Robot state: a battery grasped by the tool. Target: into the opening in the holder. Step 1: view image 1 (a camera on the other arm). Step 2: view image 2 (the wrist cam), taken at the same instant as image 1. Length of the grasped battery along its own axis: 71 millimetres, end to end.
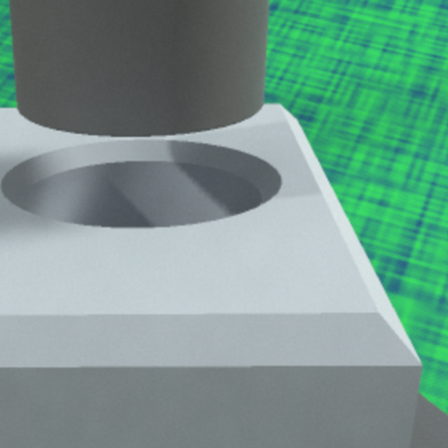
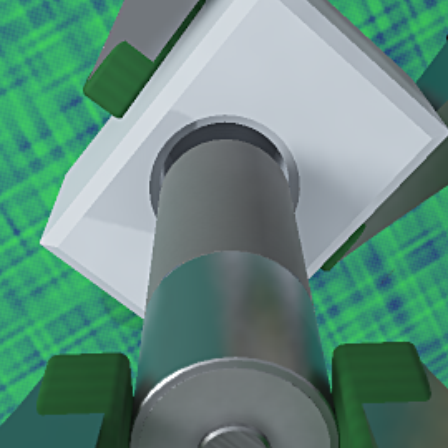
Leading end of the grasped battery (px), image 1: (139, 106)
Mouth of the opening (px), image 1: (140, 178)
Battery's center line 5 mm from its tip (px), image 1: (139, 45)
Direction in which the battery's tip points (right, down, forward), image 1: [0.02, 0.87, 0.50]
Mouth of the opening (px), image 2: (224, 190)
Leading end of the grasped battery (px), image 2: (225, 203)
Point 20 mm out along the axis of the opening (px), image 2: (226, 235)
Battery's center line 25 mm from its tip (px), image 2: (227, 267)
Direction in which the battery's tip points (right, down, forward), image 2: [0.01, -0.51, 0.86]
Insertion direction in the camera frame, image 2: [0.01, -0.51, 0.86]
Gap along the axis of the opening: 6.3 mm
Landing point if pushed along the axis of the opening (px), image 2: (224, 190)
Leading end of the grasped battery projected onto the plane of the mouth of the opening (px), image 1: (140, 178)
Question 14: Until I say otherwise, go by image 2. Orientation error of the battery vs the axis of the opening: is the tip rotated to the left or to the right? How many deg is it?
0°
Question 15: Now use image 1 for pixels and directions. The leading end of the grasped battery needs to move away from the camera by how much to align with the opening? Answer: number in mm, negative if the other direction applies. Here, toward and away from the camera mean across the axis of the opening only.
0.0
